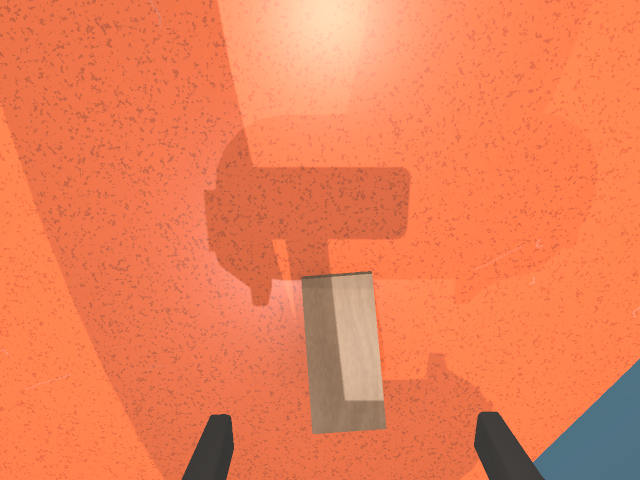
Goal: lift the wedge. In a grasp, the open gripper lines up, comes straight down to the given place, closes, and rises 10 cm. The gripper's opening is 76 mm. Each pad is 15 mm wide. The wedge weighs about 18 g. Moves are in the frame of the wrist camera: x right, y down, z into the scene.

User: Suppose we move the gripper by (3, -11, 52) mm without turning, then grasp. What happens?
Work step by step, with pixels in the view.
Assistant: Open fingertips: (265, 352) and (439, 350)
Their height above the table: 10 mm
Way in: clear.
The fingers overlap it by 12 mm from their tips.
Width at the pads: 30 mm
Once gripped, the pads press on it head-on.
Weight: about 18 g
Center of mass: (343, 360), 4 mm horizontally from the middle of where it's gripped
The pads can hold that.
Answer: It's held firmly, and lifts cleanly.
